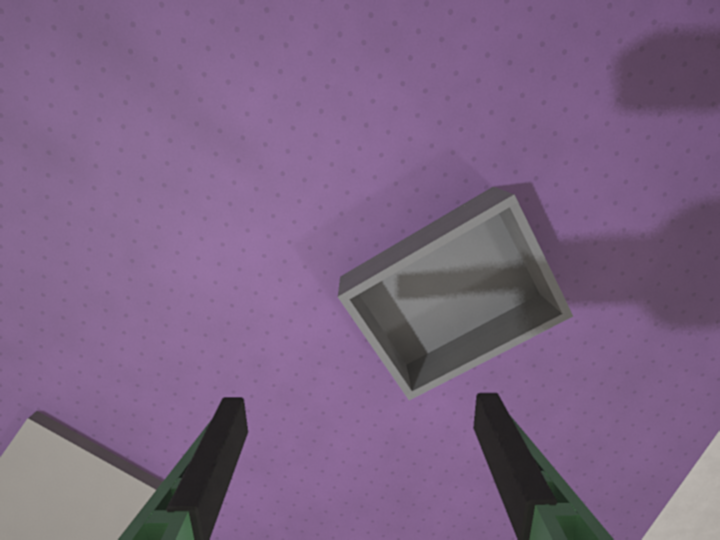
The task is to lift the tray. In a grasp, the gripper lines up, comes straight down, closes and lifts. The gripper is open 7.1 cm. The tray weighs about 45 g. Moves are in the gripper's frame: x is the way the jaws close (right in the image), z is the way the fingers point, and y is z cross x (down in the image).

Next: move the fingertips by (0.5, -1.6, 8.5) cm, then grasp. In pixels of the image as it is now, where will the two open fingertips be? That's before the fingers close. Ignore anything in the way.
(297, 275) and (439, 273)

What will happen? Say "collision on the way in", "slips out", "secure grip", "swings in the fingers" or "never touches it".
secure grip

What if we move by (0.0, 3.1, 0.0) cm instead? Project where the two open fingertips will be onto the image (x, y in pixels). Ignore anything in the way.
(256, 491) and (466, 487)

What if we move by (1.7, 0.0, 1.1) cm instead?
(305, 391) and (514, 387)

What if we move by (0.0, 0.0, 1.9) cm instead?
(260, 379) and (459, 376)

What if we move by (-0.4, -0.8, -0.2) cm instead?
(229, 398) and (465, 393)
